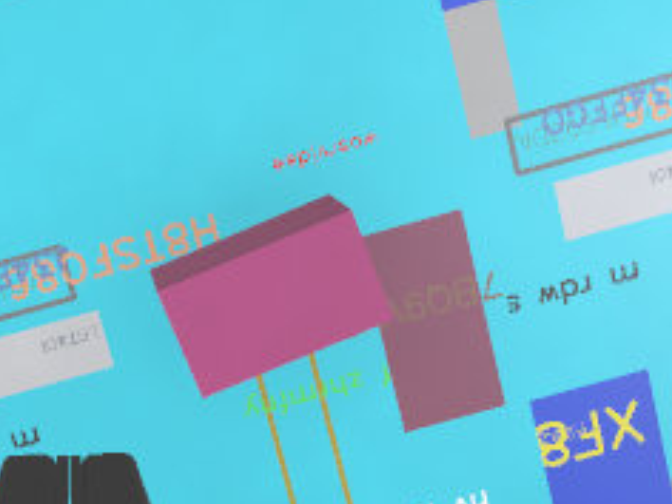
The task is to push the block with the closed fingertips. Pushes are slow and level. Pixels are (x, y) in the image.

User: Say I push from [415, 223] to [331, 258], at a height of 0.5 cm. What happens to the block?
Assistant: It slides along with almost no turn.
